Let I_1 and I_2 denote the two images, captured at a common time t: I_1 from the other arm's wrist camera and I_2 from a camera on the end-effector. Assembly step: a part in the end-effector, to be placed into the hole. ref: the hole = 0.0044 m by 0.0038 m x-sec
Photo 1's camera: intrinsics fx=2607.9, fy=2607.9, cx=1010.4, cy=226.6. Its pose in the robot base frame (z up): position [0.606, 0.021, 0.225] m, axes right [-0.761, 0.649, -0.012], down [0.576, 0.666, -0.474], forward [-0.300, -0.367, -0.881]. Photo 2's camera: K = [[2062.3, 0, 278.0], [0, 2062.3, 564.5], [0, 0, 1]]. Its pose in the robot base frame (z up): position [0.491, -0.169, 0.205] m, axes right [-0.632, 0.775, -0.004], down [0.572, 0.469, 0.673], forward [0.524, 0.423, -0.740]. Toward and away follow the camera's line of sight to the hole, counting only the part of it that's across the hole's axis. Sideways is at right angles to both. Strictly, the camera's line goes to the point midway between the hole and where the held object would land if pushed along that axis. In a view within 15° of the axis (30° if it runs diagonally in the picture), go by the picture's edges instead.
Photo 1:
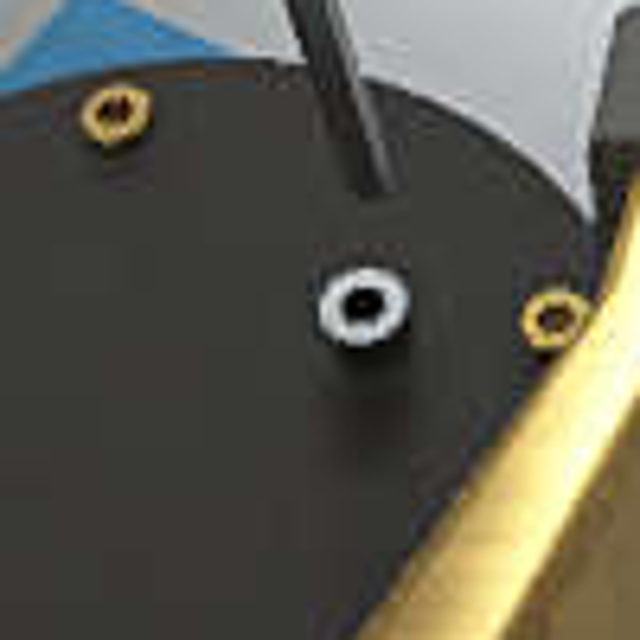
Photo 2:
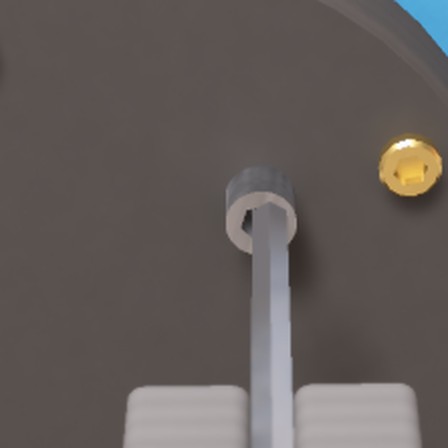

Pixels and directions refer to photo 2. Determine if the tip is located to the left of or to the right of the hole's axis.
right
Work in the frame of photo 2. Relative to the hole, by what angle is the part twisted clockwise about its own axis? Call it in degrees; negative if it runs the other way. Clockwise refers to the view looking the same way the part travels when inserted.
-17
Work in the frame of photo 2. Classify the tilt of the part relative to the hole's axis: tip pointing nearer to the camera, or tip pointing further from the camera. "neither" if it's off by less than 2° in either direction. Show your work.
Tip at x=269, y=218
30 mm back along its center line: x=271, y=377
If it were straight, that would be at x=274, y=383
The difference has a component of 6.1 px nearer to the camera
At about 9.64 px/mm, that's 6.1 / 9.64 = 0.6 mm
Its back end leans asin(0.6 / 30) = 1° that way, so its tip points further from the camera
Answer: neither
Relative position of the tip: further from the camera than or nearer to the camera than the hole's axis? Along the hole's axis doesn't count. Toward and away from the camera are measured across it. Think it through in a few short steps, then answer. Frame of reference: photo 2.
Photo 2: tip at x=269, y=218, hole at x=261, y=223
Photo 1: tip at x=371, y=186, hole at x=363, y=305
Let g be the gap along the axis, d the offset away from photo 2's camera, and s the offset to the right in photo 2
s ≈ 0.9 mm
In photo 2 it looks -0.5 mm out along the axis: 0.48 g + 0.88 d = -0.5
In photo 1 it looks 9.4 mm out along the axis: 0.54 g - 0.7 d - 0.46 s = 9.4
Solving: g = 10.2 mm, d = -6.1 mm
Answer: nearer
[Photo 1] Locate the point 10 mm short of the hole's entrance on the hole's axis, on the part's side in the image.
x=341, y=245
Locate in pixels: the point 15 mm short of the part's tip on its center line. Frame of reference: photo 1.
x=337, y=81
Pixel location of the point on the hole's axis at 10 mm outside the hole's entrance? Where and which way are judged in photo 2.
x=262, y=271
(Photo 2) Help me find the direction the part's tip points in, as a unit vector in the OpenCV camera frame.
[-0.01, -0.60, 0.80]
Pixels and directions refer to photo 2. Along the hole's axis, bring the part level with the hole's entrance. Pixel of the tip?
x=267, y=170
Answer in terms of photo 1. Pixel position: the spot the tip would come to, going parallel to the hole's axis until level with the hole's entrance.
x=392, y=249
